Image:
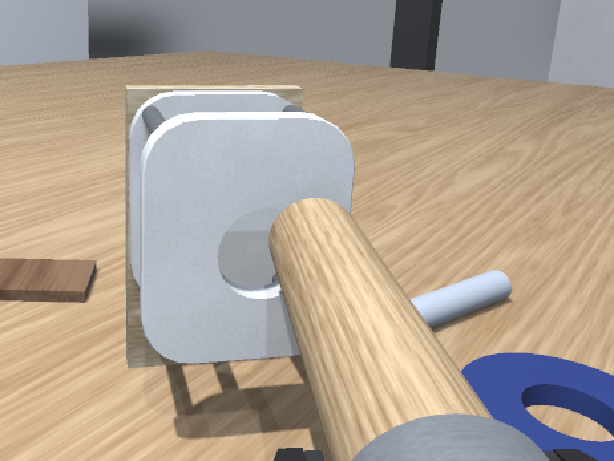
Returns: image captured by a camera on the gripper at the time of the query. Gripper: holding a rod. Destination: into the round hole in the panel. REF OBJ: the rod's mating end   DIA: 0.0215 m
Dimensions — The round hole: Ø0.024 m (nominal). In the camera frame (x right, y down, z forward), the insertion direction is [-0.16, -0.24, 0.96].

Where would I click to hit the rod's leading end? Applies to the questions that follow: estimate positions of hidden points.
[312, 238]
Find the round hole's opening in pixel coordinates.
[265, 254]
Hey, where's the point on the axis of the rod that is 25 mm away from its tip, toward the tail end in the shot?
[335, 285]
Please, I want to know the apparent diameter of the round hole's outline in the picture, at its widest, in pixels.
98
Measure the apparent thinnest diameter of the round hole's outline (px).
87
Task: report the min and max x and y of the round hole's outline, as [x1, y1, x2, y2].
[217, 208, 312, 299]
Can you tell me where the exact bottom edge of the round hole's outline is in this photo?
[264, 298]
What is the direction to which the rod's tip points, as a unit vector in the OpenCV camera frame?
[0.01, -0.25, 0.97]
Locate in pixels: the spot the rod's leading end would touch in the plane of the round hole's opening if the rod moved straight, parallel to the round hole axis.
[309, 235]
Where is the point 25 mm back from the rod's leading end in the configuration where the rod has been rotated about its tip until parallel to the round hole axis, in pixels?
[356, 283]
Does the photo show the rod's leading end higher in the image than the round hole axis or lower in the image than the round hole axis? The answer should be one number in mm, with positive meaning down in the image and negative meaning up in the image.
-4.2
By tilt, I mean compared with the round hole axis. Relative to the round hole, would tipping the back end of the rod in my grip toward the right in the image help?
Yes
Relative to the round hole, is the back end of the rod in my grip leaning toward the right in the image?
No
